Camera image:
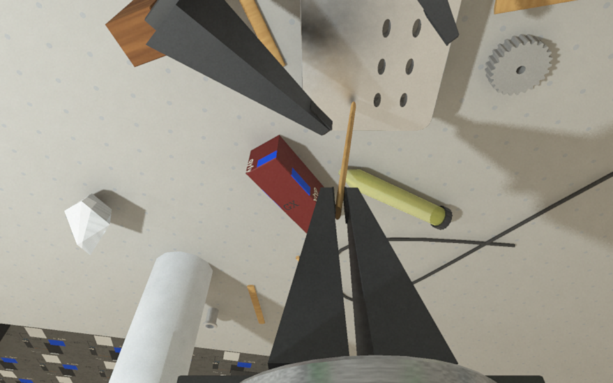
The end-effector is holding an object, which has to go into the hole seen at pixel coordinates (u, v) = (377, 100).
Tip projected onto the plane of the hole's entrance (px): [352, 103]
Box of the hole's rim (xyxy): [373, 93, 381, 107]

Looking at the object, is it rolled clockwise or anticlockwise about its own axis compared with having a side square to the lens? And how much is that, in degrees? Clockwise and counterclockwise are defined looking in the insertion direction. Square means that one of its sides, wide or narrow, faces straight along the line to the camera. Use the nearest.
2 deg anticlockwise
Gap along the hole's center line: 4.2 mm
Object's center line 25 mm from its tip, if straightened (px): [356, 132]

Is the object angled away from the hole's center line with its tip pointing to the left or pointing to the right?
Right

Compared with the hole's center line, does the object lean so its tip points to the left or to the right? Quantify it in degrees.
8 deg right

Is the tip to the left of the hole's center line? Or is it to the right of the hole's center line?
Left

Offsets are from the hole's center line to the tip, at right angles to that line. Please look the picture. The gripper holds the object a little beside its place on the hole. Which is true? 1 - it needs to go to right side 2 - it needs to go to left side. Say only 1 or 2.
1
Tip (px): [353, 107]
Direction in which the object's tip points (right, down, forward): [0.17, -0.68, 0.71]
